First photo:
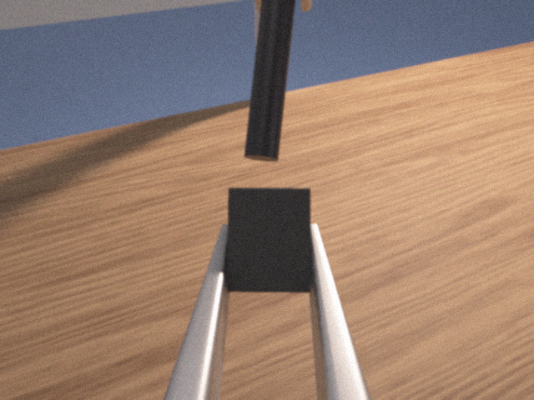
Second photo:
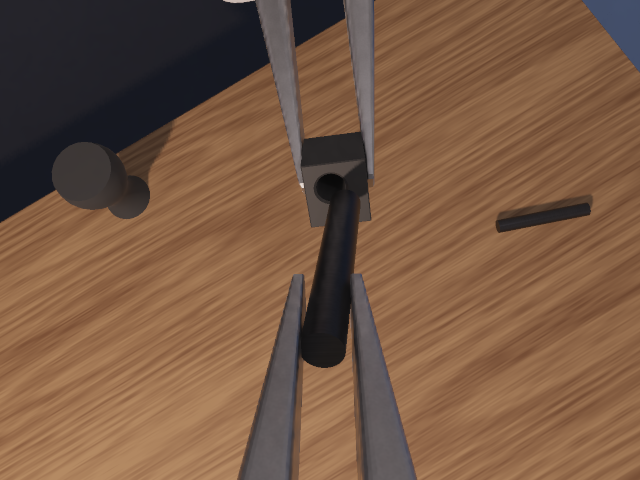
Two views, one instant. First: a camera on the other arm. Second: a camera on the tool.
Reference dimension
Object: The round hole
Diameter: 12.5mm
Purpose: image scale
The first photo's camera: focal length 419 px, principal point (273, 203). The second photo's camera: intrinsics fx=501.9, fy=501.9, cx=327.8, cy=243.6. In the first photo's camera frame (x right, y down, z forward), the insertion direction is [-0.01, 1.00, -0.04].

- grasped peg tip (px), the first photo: (261, 158)
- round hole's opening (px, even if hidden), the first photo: (276, 190)
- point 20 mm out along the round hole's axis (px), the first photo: (276, 132)
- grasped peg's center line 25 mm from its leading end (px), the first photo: (268, 89)
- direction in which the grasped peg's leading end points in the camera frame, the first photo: [-0.11, 0.99, -0.04]
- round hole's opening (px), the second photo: (331, 188)
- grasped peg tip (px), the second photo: (345, 203)
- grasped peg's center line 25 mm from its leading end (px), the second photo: (340, 235)
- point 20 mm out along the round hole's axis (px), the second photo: (331, 210)
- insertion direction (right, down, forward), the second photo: [0.00, -0.52, 0.85]
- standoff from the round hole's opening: 11 mm
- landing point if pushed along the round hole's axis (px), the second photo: (344, 191)
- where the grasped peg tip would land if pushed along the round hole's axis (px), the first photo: (260, 190)
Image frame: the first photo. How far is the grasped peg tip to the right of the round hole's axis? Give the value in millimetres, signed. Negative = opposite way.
-5
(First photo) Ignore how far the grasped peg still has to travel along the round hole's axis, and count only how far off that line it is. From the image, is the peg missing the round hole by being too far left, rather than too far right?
Yes
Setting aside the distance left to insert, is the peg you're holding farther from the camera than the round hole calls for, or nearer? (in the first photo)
Farther
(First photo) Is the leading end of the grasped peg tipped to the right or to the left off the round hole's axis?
left
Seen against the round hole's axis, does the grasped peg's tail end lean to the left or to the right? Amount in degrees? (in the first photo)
6 degrees right
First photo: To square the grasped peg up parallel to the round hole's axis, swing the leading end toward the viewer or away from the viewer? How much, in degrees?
0 degrees
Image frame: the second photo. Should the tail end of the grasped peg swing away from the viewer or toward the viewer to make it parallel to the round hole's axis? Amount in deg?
0 degrees
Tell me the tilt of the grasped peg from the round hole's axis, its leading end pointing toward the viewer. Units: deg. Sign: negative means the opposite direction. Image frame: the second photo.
0
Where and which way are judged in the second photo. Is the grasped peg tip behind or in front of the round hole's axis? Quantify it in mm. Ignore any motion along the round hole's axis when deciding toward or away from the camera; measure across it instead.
2 mm behind
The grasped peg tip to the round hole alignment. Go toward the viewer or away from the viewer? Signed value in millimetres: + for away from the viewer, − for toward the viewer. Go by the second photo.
-2
